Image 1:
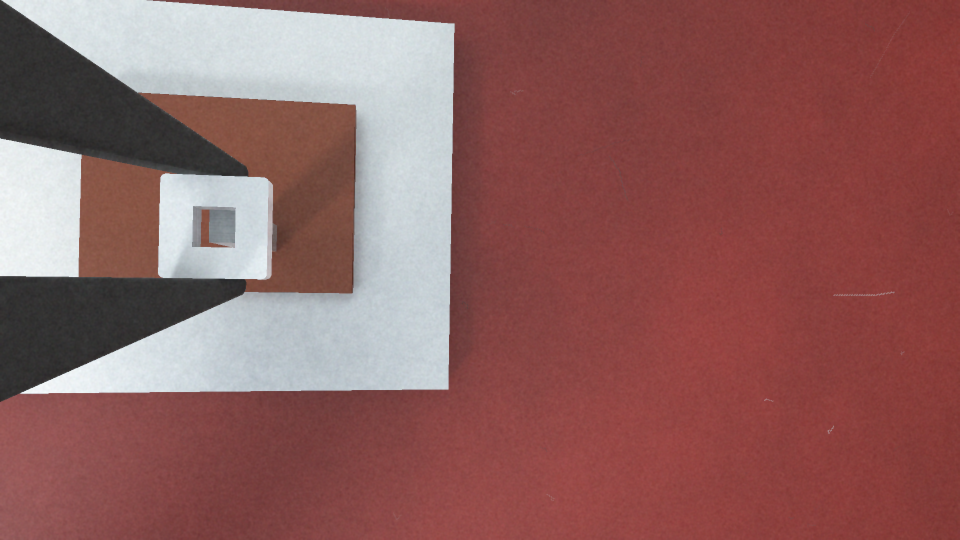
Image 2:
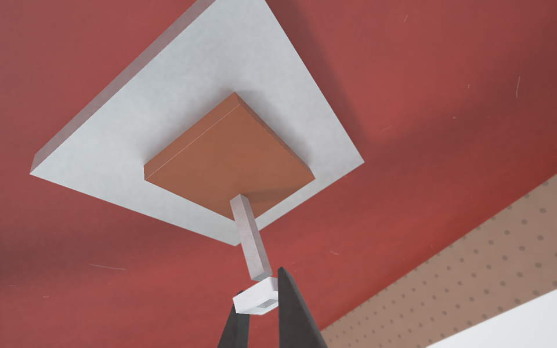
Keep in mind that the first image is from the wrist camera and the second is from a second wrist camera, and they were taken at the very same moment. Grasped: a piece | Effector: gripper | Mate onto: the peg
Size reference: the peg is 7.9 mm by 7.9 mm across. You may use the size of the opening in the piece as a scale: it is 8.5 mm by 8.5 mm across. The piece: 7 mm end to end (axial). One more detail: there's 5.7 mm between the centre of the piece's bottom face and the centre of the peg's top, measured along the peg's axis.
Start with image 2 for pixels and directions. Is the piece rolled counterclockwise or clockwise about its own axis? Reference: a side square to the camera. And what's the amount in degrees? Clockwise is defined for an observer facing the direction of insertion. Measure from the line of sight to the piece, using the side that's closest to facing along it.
Counterclockwise, 29 deg
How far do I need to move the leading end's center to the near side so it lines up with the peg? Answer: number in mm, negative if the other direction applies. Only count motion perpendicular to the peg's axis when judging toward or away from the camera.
0.7
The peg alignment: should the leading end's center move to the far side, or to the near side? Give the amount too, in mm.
Near side, 0.7 mm
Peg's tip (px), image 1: (227, 225)
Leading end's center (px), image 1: (221, 229)
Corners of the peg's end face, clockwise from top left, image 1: (209, 207), (245, 208), (245, 243), (208, 242)
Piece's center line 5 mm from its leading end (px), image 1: (216, 227)
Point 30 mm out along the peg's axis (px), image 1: (191, 212)
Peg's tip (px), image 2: (262, 276)
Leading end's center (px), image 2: (263, 289)
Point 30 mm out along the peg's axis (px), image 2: (282, 343)
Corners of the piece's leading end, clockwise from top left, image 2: (231, 298), (269, 275), (292, 281), (258, 301)
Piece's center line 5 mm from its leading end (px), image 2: (266, 299)
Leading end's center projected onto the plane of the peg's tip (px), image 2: (260, 278)
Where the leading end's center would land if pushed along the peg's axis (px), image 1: (227, 231)
